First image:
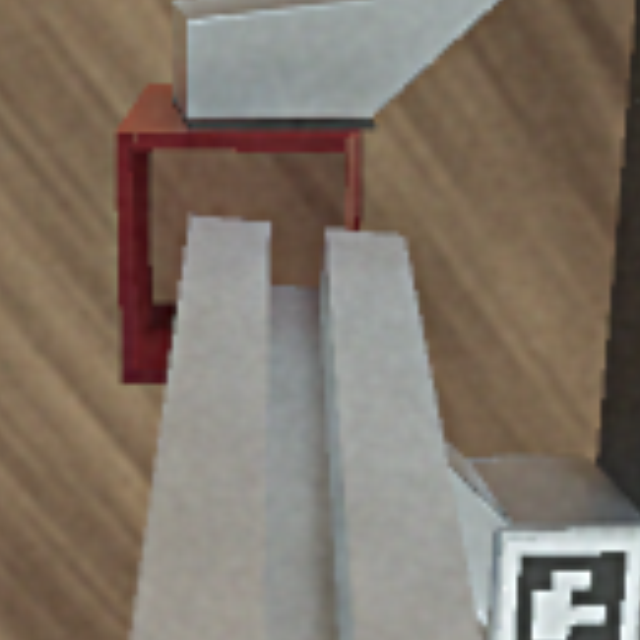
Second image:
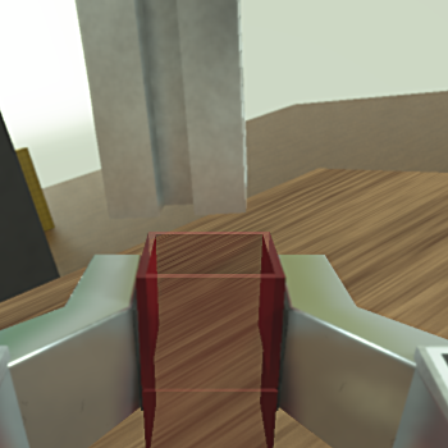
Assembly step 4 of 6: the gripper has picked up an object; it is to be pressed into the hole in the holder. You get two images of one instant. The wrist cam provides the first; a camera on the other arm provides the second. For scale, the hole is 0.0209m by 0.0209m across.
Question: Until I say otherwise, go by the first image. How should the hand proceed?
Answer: Tilt the object's rear end 4 deg toward the top of the picture, pivoting on its tip. Twist it 5 deg counterclockwise, as seen from its rear end. Shift the object 5.1 mm left and 4.3 mm toward the top of the picture. Then push it straight in.
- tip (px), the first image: (287, 333)
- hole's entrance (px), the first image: (238, 263)
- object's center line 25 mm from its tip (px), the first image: (288, 418)
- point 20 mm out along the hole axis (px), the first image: (229, 305)
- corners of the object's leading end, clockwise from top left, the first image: (190, 215), (404, 235), (379, 444), (176, 425)
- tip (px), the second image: (184, 196)
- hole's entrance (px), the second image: (209, 252)
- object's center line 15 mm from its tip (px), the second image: (175, 96)
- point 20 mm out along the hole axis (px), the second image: (210, 134)
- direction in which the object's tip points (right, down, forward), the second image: [0.08, 0.88, 0.47]
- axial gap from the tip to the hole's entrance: 11.2 mm
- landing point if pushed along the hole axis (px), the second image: (185, 262)
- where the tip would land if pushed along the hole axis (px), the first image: (289, 308)
